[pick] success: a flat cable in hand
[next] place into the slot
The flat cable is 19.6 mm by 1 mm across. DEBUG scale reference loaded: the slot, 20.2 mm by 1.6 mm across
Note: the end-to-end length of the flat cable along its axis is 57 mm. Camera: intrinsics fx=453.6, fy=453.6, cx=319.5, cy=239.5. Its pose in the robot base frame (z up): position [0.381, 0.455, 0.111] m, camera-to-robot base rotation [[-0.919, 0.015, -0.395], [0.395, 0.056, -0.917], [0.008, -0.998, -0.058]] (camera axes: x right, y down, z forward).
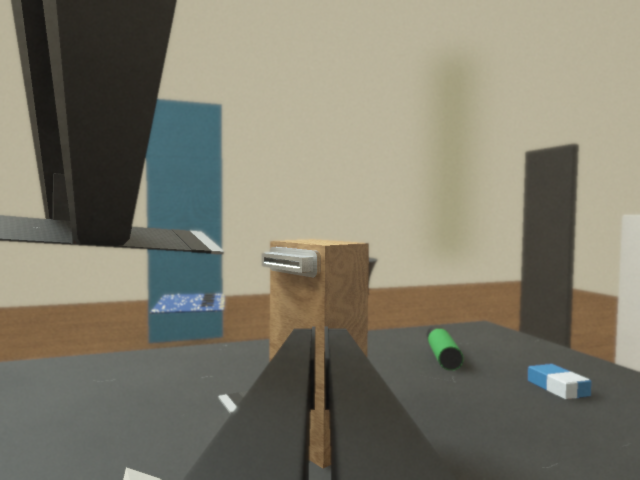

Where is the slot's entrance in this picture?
[280, 262]
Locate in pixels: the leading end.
[211, 242]
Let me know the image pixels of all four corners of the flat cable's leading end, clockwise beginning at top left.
[201, 231], [224, 251], [223, 254], [200, 234]
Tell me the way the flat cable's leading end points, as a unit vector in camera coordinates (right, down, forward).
[0.80, 0.07, 0.60]
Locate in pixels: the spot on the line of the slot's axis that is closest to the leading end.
[212, 267]
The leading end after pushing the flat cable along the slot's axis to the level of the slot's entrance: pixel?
[280, 239]
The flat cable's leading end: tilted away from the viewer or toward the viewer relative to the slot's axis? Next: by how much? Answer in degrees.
Toward, 5°
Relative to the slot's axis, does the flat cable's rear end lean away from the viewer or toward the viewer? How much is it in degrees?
Away, 5°
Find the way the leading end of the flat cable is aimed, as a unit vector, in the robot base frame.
[-0.97, -0.23, -0.10]
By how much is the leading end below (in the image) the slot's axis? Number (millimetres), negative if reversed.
-8.0
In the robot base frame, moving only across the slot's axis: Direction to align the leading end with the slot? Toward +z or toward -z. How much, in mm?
-z, 8.0 mm
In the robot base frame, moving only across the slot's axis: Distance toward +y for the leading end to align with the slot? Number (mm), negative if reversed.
0.1
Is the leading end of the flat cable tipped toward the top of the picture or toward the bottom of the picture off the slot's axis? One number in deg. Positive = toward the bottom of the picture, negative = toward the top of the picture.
6
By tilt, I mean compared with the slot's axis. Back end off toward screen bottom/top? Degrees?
Toward screen top, 6°
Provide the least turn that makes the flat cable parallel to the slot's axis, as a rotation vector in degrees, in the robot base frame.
[-2, 5, 5]
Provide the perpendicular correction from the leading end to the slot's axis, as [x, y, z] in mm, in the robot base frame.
[-0.1, 0.1, -8.0]
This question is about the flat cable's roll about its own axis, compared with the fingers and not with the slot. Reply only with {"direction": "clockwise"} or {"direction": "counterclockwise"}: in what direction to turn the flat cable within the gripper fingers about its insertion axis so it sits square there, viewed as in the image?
{"direction": "counterclockwise"}
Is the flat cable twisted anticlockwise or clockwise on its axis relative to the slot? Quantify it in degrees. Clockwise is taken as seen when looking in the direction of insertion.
Clockwise, 16°
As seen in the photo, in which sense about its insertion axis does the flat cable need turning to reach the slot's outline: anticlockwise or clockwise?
anticlockwise
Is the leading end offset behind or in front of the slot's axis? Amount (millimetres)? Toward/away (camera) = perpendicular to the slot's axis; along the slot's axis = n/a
In front, 0.7 mm
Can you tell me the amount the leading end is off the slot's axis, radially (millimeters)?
8.0 mm
